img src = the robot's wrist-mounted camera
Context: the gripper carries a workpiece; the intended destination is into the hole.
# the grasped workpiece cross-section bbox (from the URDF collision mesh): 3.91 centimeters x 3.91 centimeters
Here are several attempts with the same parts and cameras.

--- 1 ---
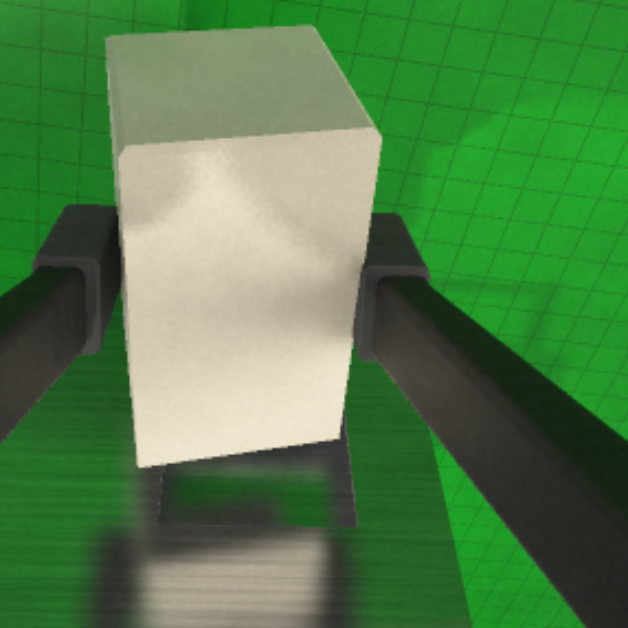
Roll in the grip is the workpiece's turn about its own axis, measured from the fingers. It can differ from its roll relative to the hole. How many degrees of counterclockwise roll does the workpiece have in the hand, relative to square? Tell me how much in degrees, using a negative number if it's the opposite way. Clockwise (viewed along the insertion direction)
+11
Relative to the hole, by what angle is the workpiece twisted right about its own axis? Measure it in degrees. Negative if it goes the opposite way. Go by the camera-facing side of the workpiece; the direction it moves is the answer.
+11
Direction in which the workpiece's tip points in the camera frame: [-0.03, 0.84, 0.55]
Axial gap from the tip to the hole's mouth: 16.3 mm

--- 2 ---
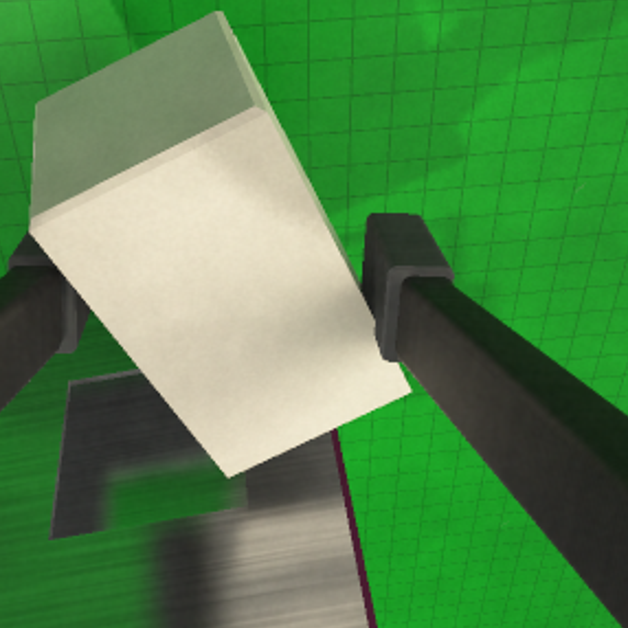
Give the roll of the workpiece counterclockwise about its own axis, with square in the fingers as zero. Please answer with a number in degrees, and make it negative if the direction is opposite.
+12
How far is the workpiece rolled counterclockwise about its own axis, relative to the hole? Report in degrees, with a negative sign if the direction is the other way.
+7
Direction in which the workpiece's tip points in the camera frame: [0.40, 0.73, 0.55]
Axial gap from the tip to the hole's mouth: 11.3 mm
